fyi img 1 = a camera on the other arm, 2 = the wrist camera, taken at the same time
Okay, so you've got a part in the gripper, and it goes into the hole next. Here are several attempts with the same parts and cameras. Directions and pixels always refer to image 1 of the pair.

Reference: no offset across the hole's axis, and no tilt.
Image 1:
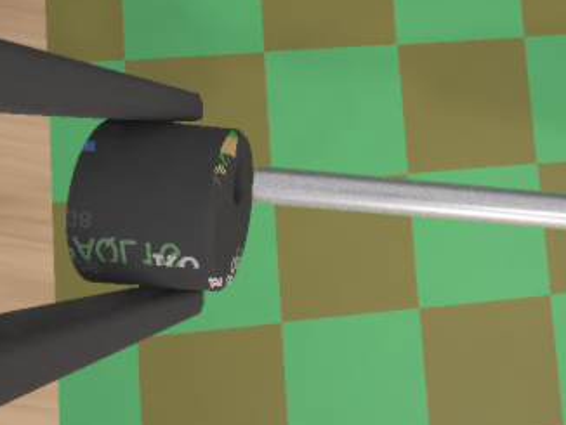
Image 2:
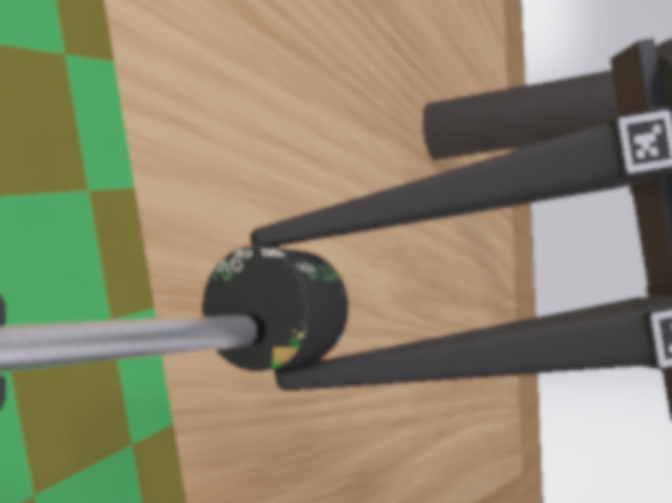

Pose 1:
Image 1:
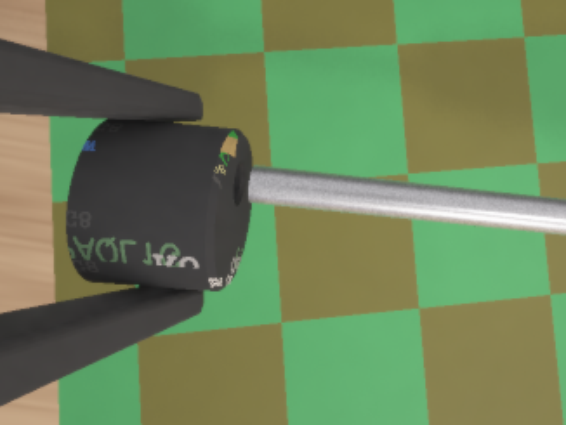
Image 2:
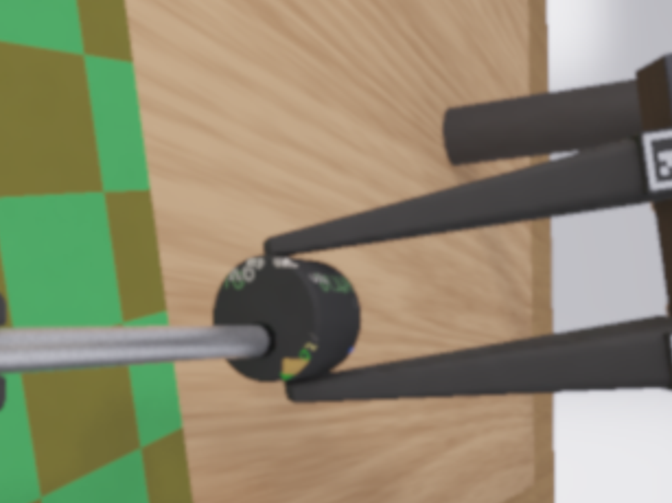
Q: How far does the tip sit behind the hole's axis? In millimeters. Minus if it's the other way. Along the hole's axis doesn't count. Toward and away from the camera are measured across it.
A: 0.0
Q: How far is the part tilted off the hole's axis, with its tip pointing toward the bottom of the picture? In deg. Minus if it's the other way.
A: -1
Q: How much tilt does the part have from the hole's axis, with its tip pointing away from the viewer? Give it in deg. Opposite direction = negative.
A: -1
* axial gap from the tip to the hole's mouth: 2.8 mm
